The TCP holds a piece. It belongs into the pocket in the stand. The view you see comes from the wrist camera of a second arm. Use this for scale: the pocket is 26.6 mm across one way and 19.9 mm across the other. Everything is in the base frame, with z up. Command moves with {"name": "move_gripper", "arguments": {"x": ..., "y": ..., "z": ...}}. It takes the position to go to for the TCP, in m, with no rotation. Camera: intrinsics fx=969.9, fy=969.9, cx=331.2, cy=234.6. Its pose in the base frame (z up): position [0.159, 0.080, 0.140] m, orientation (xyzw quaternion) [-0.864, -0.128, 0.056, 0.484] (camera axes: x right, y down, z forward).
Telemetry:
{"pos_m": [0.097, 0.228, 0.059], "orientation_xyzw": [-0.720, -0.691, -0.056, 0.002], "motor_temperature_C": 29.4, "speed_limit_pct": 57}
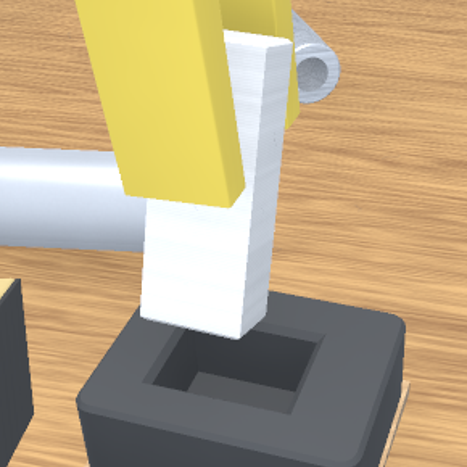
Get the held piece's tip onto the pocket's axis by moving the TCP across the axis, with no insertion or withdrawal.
{"name": "move_gripper", "arguments": {"x": 0.103, "y": 0.228, "z": 0.059}}
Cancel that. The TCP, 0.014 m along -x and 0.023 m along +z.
{"name": "move_gripper", "arguments": {"x": 0.083, "y": 0.228, "z": 0.082}}
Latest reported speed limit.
57%
